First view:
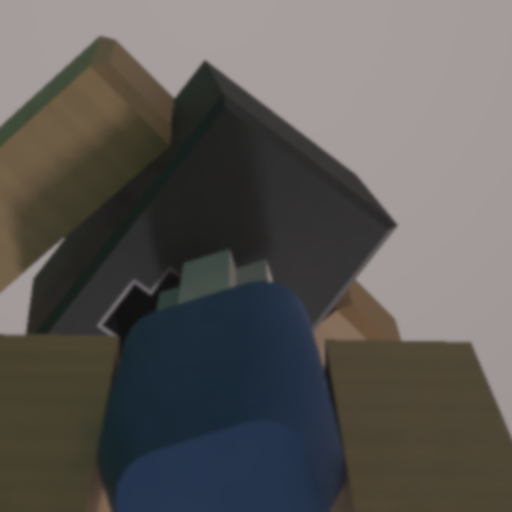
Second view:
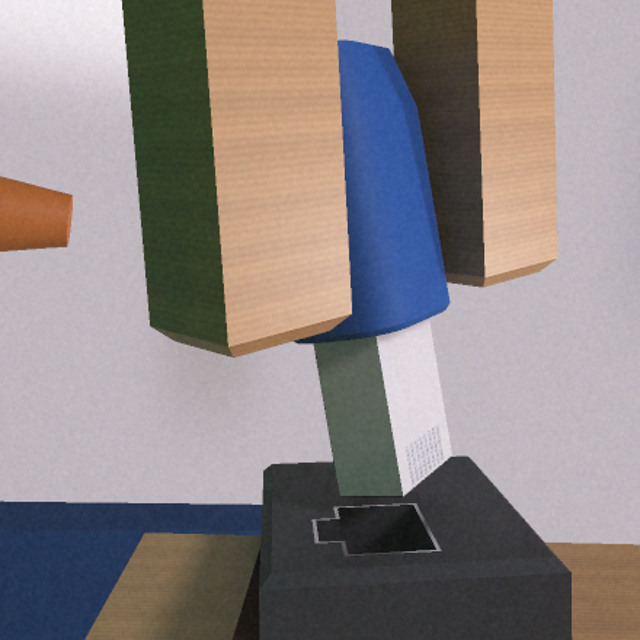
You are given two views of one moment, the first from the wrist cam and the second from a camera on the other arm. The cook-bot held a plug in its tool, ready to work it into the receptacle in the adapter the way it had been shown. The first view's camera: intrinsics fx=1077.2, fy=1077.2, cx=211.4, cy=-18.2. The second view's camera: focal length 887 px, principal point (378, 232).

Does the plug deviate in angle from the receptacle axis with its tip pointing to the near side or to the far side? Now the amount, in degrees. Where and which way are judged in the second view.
1° to the far side
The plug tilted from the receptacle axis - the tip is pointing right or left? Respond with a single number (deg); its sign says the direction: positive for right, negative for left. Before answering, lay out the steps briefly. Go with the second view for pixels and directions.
Tip at (398, 477)
30 mm back along its center line: (347, 172)
If it were straight, that would be at (395, 168)
The difference has a component of 48.4 px left
At about 10.34 px/mm, that's 48.4 / 10.34 = 4.7 mm
Its rear end leans asin(4.7 / 30) = 9° that way, so its tip points right
Answer: 9
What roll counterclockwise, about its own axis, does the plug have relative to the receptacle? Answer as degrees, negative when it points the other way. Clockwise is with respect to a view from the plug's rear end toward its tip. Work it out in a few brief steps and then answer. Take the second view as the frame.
Across its tip, its midline runs from (359, 477) to (440, 476)
Matched to the receptacle, that would run from (354, 486) to (442, 468)
So it's rolled about 34° clockwise
Answer: -34
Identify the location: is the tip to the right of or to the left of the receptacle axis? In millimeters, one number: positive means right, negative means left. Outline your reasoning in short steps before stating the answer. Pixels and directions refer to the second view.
Tip at (398, 477), receptacle at (383, 528)
Gap along the axis ≈ 2.5 mm
Pushed straight in, it lands at (399, 502)
Its miss has a component of 16.0 px right
Scale that way ≈ 10.76 px/mm
Offset = 16.0 / 10.76 = 1.5 mm
Answer: 1.5
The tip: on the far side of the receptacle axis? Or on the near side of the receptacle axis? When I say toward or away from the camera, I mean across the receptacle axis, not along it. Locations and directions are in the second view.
far side
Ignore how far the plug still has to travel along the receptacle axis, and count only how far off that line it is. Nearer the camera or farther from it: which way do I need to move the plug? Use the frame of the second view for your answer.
Nearer the camera.
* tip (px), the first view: (222, 305)
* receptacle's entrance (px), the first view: (161, 334)
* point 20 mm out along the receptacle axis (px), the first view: (175, 434)
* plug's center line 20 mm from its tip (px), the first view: (221, 379)
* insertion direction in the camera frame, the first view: [-0.11, -0.12, 0.99]
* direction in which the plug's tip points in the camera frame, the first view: [0.01, -0.02, 1.00]
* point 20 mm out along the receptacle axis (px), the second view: (381, 302)
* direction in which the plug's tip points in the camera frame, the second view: [0.17, 0.99, 0.02]
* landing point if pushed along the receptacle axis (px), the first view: (219, 295)
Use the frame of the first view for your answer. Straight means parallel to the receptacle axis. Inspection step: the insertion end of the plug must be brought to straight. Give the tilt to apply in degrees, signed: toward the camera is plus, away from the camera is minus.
7°
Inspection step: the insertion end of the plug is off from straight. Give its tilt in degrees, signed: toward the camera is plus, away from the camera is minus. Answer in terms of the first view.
-7°
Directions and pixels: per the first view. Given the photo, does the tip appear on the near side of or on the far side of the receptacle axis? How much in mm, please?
2.7 mm to the near side
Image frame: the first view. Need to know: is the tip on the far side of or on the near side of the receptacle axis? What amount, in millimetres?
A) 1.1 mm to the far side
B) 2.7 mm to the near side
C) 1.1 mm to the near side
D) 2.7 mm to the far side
B
